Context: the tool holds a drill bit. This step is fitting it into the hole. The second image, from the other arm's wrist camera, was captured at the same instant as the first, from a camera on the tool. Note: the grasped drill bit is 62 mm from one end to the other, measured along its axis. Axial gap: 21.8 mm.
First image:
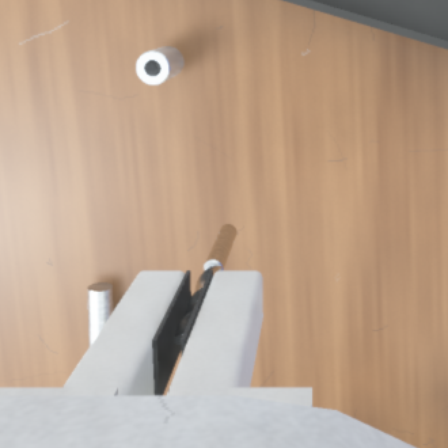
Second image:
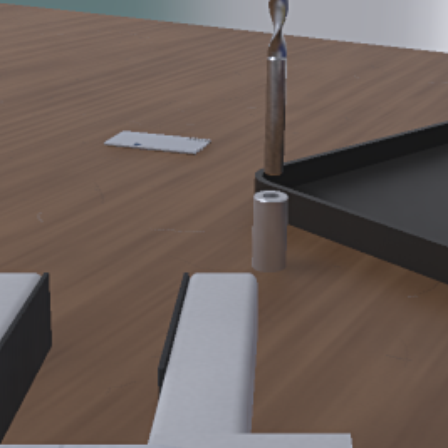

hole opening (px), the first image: x=152, y=68
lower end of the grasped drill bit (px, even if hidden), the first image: x=228, y=231
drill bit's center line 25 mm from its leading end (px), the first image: x=214, y=265
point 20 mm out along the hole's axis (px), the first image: x=134, y=75
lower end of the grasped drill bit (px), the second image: x=273, y=173
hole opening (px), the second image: x=271, y=195
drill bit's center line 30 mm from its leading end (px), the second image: x=277, y=48
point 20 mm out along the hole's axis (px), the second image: x=273, y=128
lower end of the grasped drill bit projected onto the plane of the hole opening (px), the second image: x=270, y=259
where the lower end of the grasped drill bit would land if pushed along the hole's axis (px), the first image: x=237, y=208
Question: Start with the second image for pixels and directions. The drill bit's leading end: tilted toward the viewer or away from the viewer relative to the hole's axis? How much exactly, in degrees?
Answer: 0°
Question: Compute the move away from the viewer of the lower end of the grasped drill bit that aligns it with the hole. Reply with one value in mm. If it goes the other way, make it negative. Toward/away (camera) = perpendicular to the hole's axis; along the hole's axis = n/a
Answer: 48
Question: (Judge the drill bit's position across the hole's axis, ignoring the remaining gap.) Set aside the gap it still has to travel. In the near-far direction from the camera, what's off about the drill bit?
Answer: It's too near the camera.
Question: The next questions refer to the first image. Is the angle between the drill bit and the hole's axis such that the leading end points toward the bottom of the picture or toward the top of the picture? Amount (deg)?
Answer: 0°
